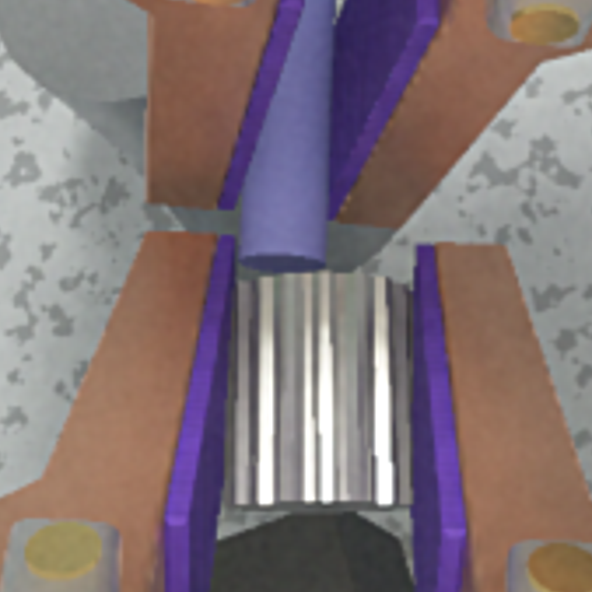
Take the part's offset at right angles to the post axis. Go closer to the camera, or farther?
Closer.
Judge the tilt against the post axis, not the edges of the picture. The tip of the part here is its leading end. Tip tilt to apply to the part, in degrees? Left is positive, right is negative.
-3°
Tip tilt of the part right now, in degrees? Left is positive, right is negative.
+3°
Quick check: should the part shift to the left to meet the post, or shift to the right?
It should shift to the left.
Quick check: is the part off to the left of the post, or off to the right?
It's off to the right.
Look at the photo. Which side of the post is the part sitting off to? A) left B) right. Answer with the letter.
B
